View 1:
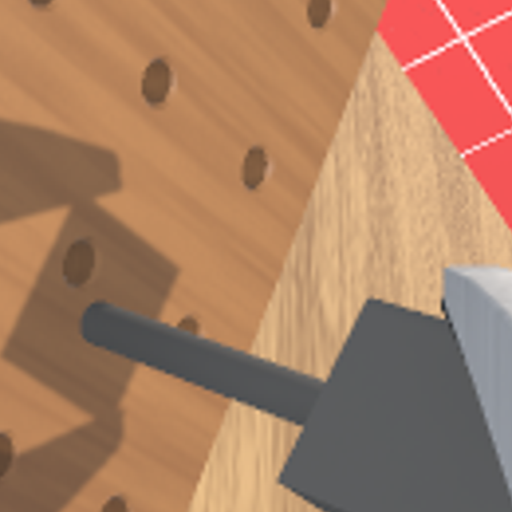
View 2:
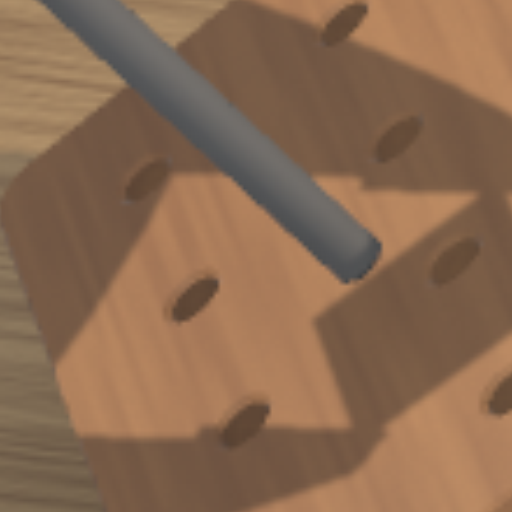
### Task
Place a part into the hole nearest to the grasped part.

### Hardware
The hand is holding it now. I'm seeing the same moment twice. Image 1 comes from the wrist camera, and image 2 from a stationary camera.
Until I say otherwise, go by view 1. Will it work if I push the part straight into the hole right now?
No. Tilt the part's back end 3° up in the image and 11° away from the camera, pivoting on its leading end. Move the part 5.0 mm up in the image and 1.0 mm away from the camera. Then slide it straight in.
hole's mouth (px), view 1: [82, 264]
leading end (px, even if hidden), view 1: [94, 321]
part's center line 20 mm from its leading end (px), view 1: [232, 373]
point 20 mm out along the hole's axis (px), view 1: [247, 304]
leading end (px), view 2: [365, 266]
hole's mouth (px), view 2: [450, 258]
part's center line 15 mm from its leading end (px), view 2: [225, 136]
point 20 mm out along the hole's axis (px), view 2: [291, 85]
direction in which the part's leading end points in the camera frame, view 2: [0.73, 0.62, 0.28]
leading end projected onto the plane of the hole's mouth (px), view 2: [397, 300]
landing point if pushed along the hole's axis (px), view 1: [63, 312]

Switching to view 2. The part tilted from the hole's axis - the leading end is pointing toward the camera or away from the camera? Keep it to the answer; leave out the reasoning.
toward
